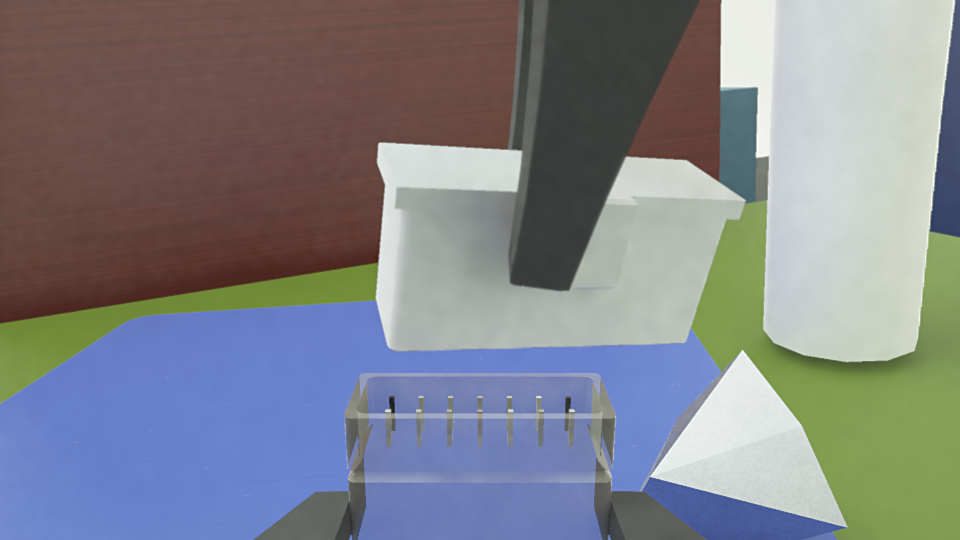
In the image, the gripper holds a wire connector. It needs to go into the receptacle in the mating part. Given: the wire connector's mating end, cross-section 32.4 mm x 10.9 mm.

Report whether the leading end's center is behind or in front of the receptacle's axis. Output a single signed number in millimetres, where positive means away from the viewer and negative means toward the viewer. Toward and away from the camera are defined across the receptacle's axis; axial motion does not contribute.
-18
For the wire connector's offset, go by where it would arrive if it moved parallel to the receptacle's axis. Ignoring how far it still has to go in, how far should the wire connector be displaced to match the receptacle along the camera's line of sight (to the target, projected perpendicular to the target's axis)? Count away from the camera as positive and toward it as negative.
+18 mm
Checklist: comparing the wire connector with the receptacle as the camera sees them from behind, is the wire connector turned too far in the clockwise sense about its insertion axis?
No
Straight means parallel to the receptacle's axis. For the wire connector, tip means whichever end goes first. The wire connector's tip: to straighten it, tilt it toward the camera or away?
Toward, by 10.7°.
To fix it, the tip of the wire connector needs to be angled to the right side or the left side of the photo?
It needs to be angled to the right side.
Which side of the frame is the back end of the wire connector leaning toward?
Right
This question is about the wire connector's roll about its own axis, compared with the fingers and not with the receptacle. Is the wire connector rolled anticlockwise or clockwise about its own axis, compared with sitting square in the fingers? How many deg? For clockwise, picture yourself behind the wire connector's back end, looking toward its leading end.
15.4° anticlockwise
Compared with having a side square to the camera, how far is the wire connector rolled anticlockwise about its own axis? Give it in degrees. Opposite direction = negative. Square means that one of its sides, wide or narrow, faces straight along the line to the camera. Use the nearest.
+24.3
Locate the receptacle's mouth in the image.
(480, 393)
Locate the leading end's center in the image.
(532, 320)
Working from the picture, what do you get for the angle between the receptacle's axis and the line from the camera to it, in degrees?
63.8
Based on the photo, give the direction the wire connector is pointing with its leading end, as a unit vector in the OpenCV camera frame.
[-0.14, 0.88, 0.45]
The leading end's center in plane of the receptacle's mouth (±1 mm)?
no
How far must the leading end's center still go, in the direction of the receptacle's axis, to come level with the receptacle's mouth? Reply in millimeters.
18 mm
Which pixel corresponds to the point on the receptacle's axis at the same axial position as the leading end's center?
(480, 272)
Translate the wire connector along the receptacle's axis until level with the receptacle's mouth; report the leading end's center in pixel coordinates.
(528, 464)
